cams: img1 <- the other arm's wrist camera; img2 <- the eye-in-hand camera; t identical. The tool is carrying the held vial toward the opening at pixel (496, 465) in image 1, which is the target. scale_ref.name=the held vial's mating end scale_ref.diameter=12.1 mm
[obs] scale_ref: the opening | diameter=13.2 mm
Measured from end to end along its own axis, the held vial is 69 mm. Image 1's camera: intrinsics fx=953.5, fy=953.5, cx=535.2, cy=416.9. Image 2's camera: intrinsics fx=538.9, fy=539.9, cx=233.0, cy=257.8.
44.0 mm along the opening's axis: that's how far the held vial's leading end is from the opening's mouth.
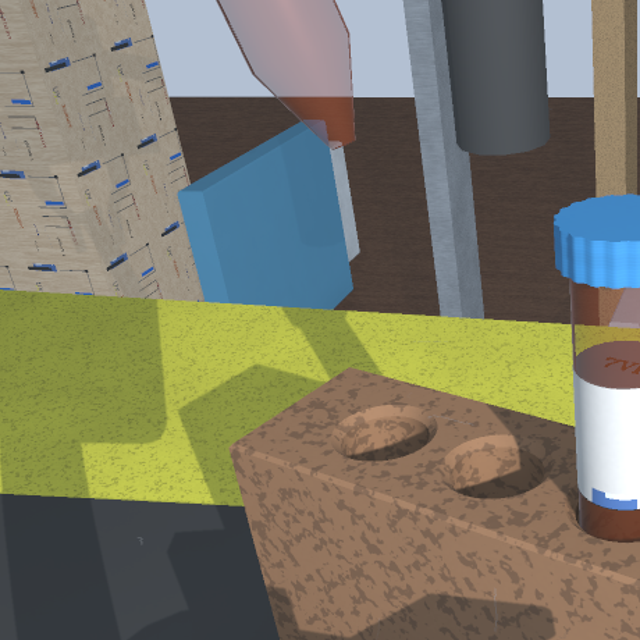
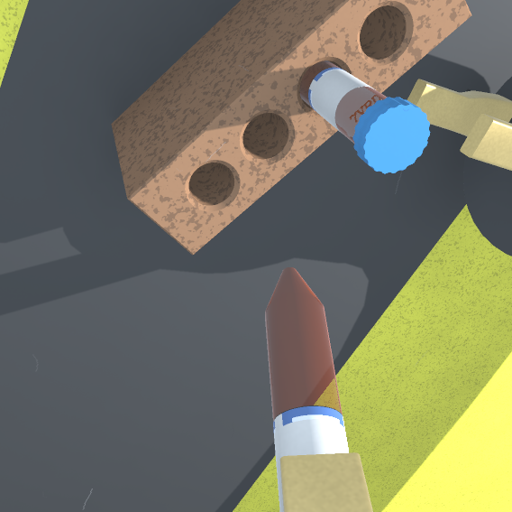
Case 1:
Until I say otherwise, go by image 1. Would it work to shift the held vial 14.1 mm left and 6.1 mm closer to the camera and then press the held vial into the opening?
Not yet. That move goes the wrong way. Tilt the held vial's rear end 17° right and 10° closer to the camera, pivoting on its tip. Shift the held vial 14.1 mm right and 6.1 mm closer to the camera. Then push it straight in.
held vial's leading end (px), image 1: (343, 145)
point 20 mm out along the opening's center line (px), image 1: (484, 335)
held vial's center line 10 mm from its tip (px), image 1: (304, 61)
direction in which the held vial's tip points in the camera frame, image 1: [0.37, 0.85, 0.38]
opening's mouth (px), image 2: (267, 138)
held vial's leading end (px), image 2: (289, 271)
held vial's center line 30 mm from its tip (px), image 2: (305, 400)
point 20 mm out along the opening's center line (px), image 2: (292, 168)
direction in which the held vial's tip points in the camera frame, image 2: [-0.03, -0.75, 0.66]
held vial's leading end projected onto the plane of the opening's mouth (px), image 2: (236, 184)
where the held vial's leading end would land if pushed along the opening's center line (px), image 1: (393, 454)

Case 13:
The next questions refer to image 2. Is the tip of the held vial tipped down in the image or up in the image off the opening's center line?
up

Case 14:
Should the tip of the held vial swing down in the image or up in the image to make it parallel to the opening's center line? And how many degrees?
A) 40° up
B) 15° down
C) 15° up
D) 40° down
B
